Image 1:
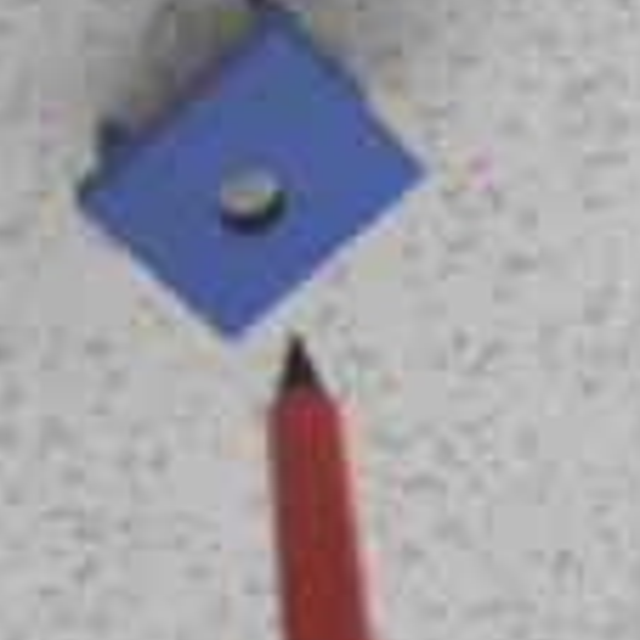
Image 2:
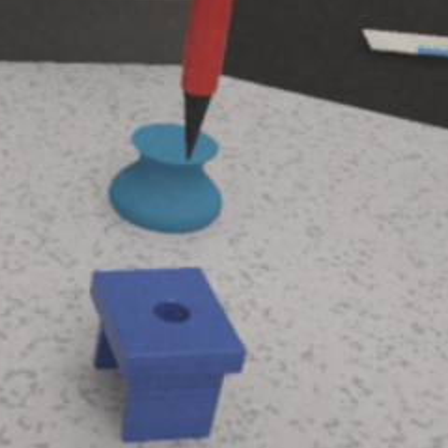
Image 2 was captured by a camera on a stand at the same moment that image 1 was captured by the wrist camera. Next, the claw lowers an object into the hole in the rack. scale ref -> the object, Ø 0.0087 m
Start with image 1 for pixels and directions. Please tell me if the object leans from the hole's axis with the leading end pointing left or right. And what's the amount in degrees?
5° right
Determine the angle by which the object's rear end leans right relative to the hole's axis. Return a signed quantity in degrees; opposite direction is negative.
-5
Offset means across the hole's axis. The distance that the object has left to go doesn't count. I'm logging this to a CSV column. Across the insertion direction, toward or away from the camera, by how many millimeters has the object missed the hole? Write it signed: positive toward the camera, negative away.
3.2
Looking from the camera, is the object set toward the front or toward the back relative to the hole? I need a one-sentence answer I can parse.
It is set toward the front.
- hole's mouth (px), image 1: (251, 204)
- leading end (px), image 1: (294, 333)
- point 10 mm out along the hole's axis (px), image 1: (260, 235)
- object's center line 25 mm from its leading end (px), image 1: (306, 443)
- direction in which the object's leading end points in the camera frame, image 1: [-0.08, -0.53, 0.85]
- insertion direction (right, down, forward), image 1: [-0.17, -0.53, 0.83]
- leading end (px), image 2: (187, 160)
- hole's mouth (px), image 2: (171, 311)
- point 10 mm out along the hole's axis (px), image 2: (177, 280)
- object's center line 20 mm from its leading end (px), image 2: (199, 86)
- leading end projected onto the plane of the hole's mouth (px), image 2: (160, 306)
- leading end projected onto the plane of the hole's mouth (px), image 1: (250, 182)
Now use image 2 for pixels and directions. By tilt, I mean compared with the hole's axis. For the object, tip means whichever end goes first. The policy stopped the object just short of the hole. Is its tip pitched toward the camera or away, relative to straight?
Its tip is pitched away from the camera.
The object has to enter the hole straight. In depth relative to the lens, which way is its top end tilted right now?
Toward the lens
